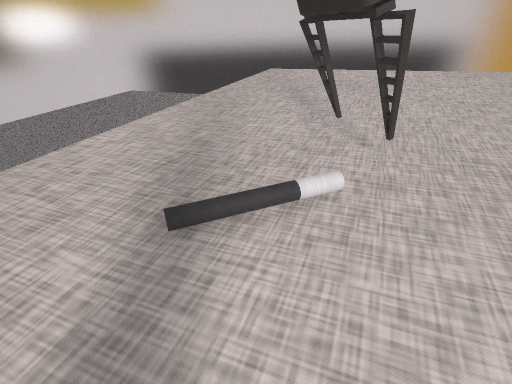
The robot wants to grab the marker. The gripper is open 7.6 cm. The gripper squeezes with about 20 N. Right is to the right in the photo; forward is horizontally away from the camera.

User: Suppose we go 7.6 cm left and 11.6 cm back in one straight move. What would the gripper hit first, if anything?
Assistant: Nothing
